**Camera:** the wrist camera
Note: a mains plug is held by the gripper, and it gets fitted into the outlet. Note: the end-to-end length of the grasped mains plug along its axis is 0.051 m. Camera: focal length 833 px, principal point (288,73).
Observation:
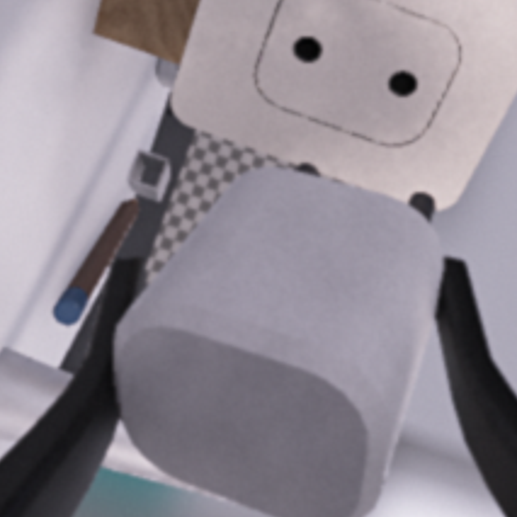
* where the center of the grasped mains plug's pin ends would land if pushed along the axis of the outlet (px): (371,99)
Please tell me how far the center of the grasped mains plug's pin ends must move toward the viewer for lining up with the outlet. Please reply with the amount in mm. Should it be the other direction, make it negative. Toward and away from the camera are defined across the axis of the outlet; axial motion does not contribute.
7
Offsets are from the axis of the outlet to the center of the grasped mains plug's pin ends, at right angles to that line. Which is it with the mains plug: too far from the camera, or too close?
Too far from the camera, 7 mm.
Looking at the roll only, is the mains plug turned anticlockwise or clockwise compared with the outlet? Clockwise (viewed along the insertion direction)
anticlockwise
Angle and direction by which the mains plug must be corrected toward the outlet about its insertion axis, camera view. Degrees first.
15° clockwise
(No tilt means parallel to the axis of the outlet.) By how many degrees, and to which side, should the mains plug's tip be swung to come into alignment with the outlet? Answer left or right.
13 degrees, left
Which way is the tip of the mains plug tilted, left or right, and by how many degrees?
Right, 13 degrees
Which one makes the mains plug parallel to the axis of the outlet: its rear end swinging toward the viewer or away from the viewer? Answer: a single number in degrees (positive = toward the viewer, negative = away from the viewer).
-3
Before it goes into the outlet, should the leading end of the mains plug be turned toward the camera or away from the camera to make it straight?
toward
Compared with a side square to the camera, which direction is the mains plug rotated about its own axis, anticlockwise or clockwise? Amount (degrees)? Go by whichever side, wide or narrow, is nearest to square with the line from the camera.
17 degrees anticlockwise
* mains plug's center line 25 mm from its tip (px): (315,280)
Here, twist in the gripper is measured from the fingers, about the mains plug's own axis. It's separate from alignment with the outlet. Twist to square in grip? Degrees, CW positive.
-4°
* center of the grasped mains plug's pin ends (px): (364,187)
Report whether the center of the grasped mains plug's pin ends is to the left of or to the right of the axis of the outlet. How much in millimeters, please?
4 mm right
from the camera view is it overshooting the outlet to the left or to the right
to the right
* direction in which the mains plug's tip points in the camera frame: [0.34, -0.38, 0.86]
